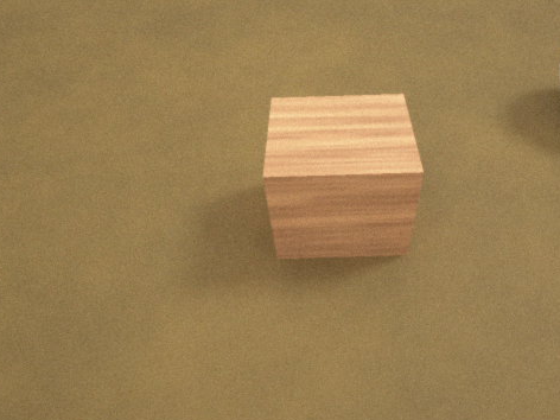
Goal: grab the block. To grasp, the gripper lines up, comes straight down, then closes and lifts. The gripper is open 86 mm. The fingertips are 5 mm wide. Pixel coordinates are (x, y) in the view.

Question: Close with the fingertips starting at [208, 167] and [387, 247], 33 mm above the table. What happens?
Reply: It slips out as the fingers close.
